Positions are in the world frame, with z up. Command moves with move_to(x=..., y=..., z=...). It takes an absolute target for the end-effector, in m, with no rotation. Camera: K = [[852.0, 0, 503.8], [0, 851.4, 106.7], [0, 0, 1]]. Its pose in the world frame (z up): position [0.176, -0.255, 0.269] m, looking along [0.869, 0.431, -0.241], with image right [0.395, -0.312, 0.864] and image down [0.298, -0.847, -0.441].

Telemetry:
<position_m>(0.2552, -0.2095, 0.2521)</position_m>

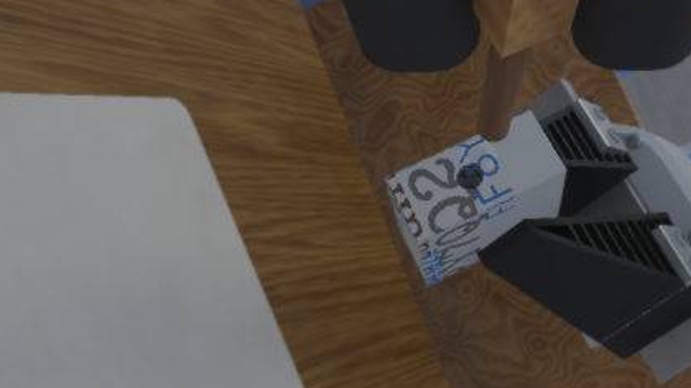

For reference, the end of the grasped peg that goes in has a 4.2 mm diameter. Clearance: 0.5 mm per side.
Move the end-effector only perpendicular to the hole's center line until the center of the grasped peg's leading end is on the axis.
move_to(x=0.2555, y=-0.1921, z=0.2527)
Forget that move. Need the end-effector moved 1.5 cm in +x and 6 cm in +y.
move_to(x=0.2702, y=-0.1495, z=0.2521)
